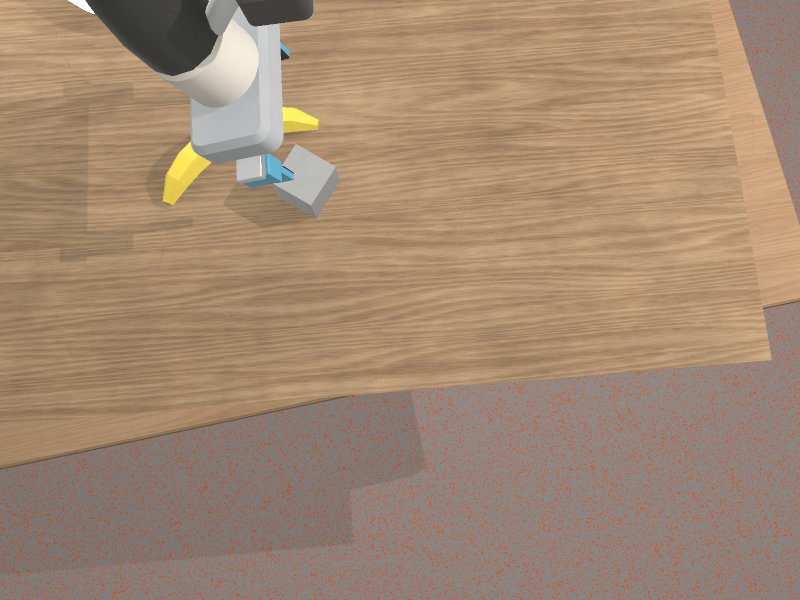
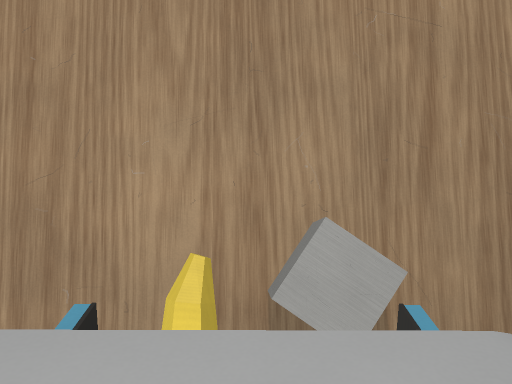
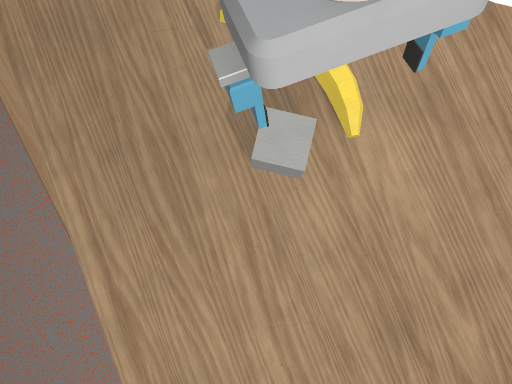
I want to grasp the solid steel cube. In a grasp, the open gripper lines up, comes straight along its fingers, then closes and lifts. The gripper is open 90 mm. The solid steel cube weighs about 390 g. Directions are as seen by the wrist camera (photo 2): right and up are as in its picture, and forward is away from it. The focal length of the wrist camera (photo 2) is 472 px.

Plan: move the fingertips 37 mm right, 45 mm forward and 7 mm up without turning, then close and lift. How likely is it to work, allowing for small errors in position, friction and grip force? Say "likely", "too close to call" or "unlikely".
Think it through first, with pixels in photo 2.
Open fingertips: (230, 273) and (456, 274)
Their height above the table: 25 mm
Way in: clear.
The fingers overlap it by 15 mm from their tips.
Width at the pads: 50 mm
Once gripped, the pads press on it head-on.
Weight: about 390 g
Center of mass: (331, 282)
The pads can hold that.
Answer: likely

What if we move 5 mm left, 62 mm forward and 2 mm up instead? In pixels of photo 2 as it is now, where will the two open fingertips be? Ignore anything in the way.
(133, 279) and (341, 279)

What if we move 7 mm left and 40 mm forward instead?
(115, 294) and (348, 295)

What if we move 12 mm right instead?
(139, 323) and (437, 323)
